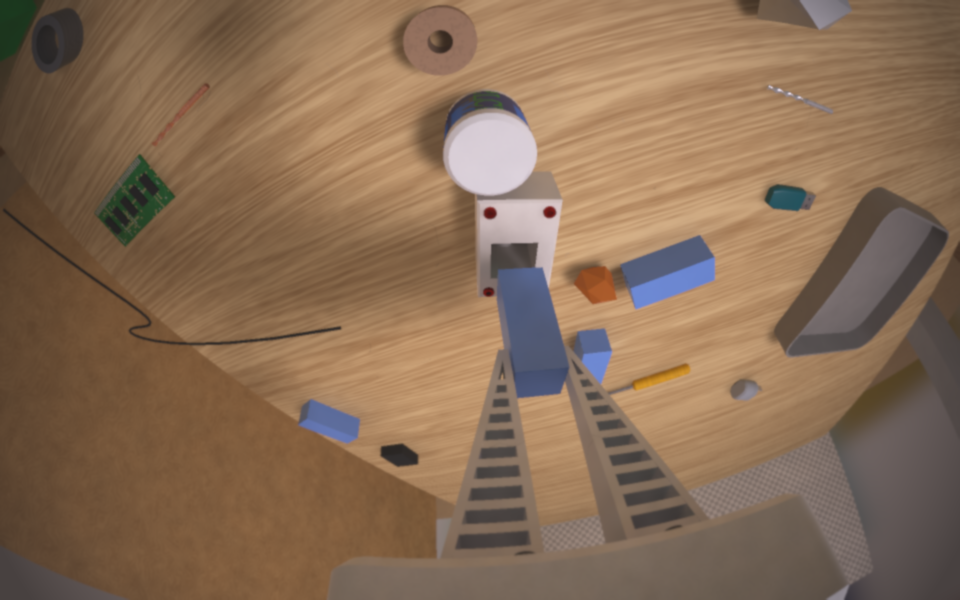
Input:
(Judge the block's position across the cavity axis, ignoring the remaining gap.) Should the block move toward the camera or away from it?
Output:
toward
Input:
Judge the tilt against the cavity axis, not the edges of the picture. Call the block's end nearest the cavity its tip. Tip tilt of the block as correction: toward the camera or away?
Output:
As correction, the tip should be tilted 2° away from the camera.
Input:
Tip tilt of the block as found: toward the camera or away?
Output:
As found, the tip is tilted 2° toward the camera.
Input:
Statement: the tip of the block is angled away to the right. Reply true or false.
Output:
false
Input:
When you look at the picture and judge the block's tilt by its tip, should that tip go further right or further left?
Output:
The tip should go further right.
